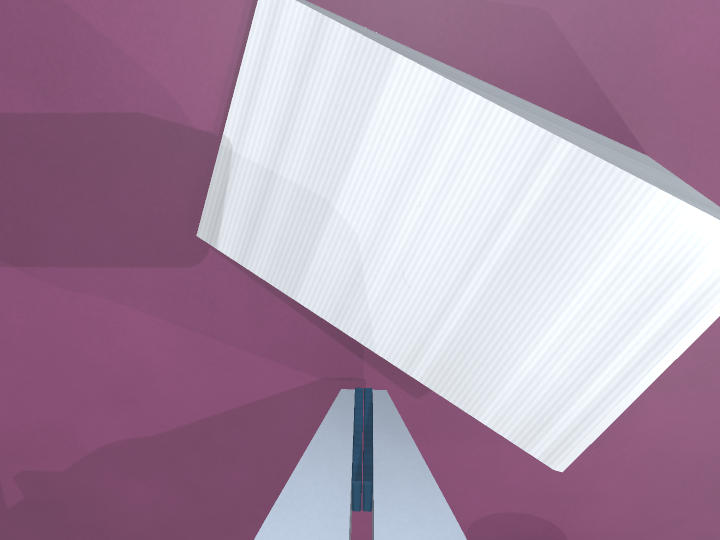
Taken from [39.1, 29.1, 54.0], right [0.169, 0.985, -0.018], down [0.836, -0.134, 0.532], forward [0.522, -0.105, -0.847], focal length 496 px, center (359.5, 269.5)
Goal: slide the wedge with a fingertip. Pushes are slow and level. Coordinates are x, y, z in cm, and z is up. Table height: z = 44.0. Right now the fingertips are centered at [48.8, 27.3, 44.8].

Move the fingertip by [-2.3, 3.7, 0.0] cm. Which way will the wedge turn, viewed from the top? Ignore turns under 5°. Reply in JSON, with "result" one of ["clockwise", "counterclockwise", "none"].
{"result": "counterclockwise"}

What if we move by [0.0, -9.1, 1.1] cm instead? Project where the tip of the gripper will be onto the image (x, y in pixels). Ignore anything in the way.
[19, 470]
